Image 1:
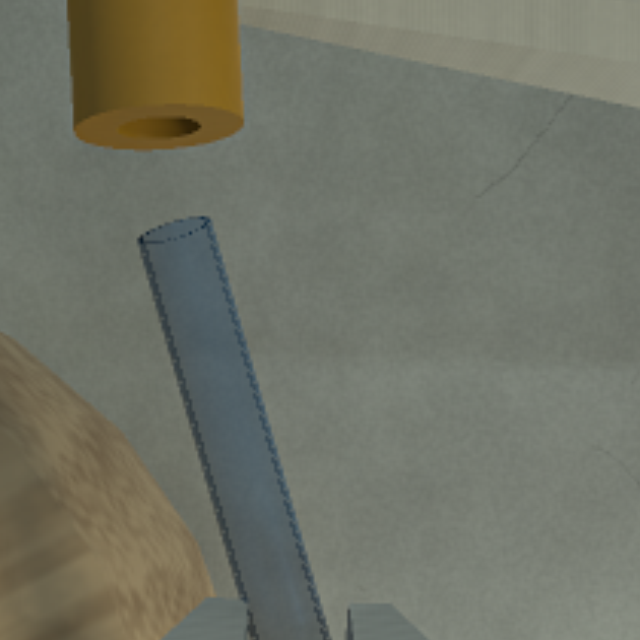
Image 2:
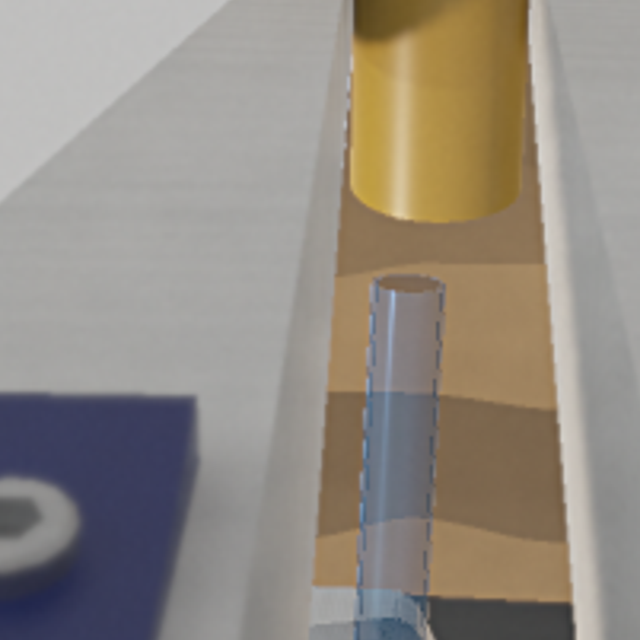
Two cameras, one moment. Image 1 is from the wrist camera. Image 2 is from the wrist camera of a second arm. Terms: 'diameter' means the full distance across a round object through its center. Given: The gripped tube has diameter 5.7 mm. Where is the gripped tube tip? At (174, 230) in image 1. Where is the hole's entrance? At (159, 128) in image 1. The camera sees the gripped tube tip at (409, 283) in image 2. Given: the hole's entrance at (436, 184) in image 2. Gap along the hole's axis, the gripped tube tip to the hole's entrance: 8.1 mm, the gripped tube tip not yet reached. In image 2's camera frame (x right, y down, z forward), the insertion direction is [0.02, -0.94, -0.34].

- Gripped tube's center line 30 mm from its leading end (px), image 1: (284, 617)
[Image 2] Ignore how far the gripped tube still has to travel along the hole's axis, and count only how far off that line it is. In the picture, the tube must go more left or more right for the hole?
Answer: More right
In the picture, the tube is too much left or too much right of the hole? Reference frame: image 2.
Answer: Too much left
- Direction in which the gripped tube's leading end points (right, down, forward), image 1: [-0.27, -0.96, 0.00]
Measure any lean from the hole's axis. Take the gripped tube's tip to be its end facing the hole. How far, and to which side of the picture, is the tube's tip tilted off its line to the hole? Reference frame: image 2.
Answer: 1.6° to the right
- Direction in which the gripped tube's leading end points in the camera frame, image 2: [0.05, -0.99, -0.13]
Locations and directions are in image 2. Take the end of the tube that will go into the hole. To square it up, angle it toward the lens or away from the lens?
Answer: Toward the lens
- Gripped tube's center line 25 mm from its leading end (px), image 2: (392, 593)
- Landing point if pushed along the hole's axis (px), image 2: (411, 187)
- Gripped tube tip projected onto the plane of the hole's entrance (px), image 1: (168, 121)
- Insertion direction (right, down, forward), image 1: [-0.05, -1.00, -0.01]
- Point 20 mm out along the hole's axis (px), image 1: (173, 393)
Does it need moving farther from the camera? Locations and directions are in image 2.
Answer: Yes.
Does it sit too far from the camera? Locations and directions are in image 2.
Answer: No.
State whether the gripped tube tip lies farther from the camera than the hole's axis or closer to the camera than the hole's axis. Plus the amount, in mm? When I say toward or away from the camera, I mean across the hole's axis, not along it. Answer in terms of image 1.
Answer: Closer, 1.8 mm
